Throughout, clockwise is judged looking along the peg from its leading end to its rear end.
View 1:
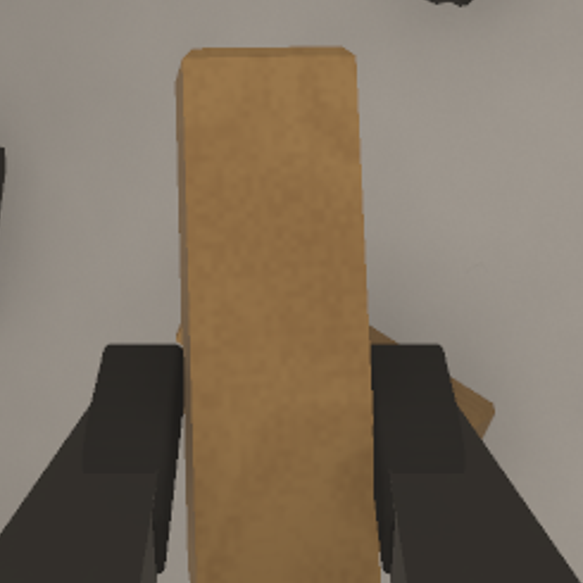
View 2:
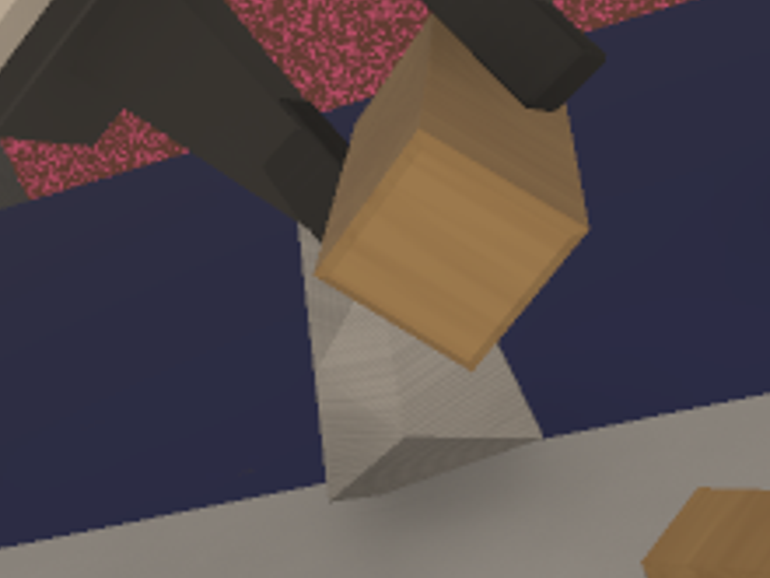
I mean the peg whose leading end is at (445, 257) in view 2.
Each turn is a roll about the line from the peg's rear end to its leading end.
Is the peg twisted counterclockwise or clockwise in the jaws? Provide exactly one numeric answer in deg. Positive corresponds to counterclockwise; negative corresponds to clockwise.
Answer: 8
